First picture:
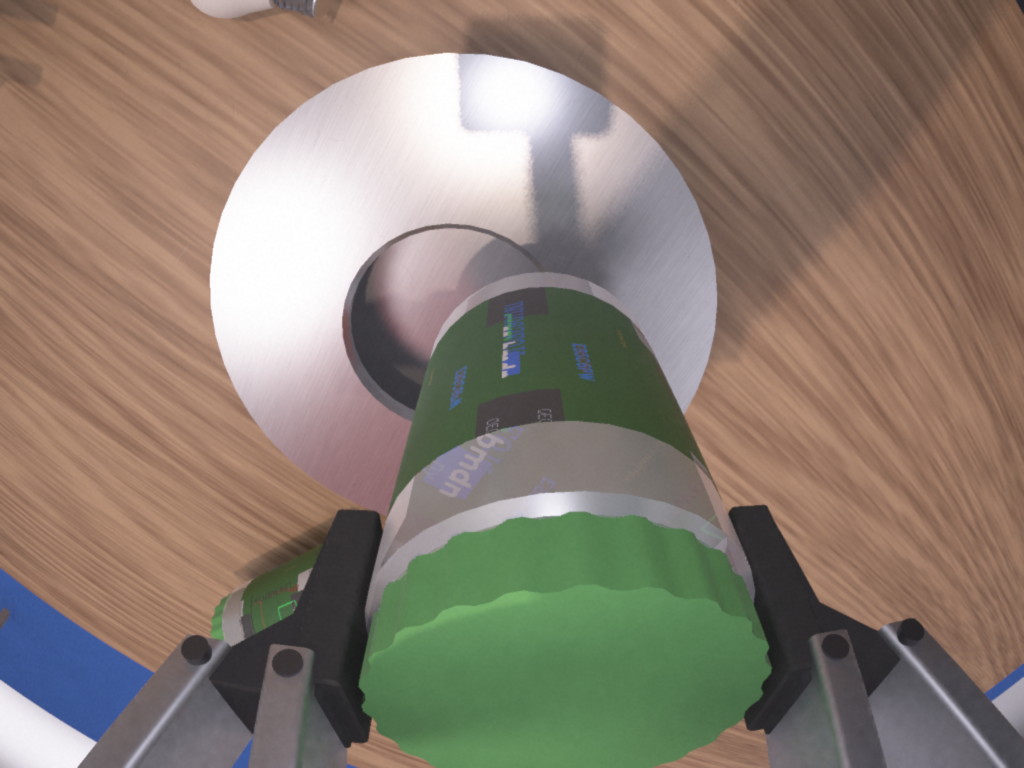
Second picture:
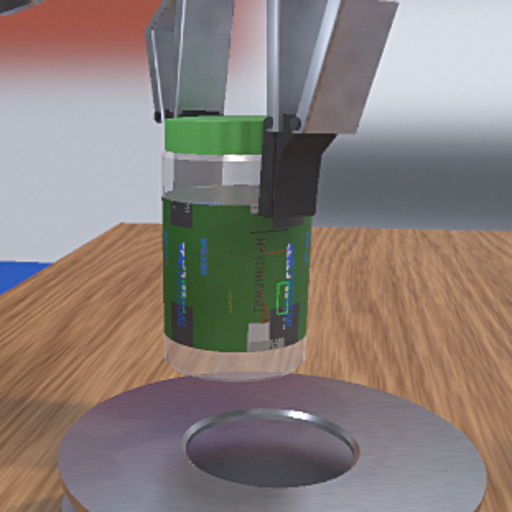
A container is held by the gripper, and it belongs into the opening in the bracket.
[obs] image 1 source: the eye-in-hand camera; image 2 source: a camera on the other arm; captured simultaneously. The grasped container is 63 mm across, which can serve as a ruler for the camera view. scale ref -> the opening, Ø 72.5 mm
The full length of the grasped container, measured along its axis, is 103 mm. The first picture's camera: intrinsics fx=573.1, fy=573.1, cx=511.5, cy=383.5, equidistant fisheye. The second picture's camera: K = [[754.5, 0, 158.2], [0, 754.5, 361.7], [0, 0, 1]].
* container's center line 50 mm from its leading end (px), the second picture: (236, 248)
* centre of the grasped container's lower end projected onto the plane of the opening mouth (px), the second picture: (232, 420)
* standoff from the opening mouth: 30.9 mm
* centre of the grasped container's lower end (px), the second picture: (234, 358)
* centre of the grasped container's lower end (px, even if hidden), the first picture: (540, 375)
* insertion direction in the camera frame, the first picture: [0.00, -0.48, 0.87]
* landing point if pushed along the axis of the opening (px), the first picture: (536, 331)
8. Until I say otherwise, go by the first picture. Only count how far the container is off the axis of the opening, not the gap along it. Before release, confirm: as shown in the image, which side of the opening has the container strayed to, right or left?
Right
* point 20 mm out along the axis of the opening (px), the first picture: (446, 362)
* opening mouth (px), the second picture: (269, 443)
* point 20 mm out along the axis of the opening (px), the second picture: (270, 401)
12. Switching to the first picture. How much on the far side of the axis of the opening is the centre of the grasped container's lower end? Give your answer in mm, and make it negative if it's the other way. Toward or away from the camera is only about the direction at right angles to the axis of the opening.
-3.5
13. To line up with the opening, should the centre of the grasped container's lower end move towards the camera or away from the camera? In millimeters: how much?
away, 3.5 mm
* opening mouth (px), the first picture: (452, 335)
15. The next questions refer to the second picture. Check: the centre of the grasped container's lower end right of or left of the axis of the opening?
left
